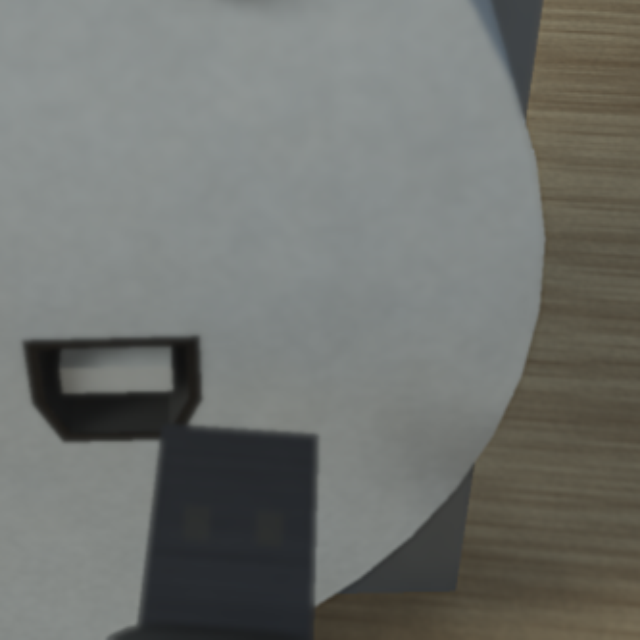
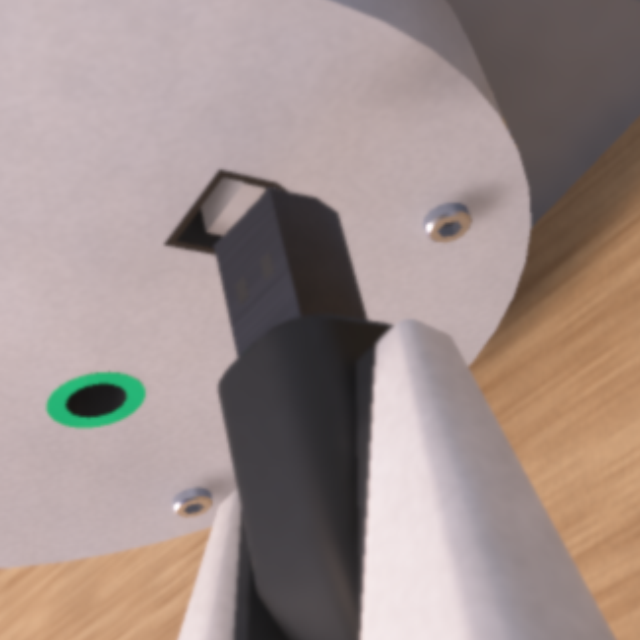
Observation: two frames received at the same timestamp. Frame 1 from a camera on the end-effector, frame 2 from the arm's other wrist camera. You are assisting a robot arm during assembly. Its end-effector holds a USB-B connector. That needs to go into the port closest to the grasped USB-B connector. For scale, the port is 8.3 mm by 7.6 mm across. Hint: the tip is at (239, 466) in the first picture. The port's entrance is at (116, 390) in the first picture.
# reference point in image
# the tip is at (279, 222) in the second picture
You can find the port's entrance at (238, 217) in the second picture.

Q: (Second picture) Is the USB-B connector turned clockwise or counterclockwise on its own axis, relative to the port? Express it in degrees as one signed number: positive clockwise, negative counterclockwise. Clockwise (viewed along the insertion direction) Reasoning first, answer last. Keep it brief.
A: Across its tip, its midline runs from (240, 214) to (317, 229)
Matched to the port, that would run from (239, 215) to (318, 228)
So it's rolled about 1° clockwise
Final answer: 1

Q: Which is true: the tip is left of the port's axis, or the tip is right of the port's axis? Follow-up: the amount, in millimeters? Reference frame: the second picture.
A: 3.1 mm right

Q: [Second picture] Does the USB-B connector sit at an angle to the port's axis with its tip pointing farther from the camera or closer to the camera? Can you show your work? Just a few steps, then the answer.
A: If it were straight, the USB-B connector would be seen about 52° from end-on
It's seen about 58° from end-on
Its rear end leans 58 - 52 = 6° farther from the camera, so its tip points closer to the camera
Final answer: Closer

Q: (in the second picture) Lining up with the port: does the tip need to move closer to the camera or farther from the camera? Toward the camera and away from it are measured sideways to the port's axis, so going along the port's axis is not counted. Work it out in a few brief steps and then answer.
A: The second picture: tip at (279, 222), port at (238, 217)
The first picture: tip at (239, 466), port at (116, 390)
Let g be the gap along the axis, d the offset away from the second picture's camera, and s the offset to the right in the second picture
s ≈ 3.1 mm
In the second picture it looks 1.1 mm out along the axis: 0.78 g + 0.62 d - 0.01 s = 1.1
In the first picture it looks 6.7 mm across the axis (right is positive): -0.7 d + 0.71 s = 6.7
Solving: g = 6.6 mm, d = -6.4 mm
Final answer: Farther

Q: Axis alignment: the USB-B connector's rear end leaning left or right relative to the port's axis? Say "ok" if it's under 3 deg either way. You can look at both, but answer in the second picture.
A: ok

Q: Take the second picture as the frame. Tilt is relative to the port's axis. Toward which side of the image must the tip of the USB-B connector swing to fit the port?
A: Left
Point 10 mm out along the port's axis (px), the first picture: (109, 545)
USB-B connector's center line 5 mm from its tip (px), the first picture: (233, 553)
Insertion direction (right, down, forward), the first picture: [0.00, -0.62, 0.78]
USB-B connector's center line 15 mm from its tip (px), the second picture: (322, 395)
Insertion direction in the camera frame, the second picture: [-0.24, -0.73, 0.64]
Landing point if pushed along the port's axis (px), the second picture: (261, 160)
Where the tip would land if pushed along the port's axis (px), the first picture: (236, 368)
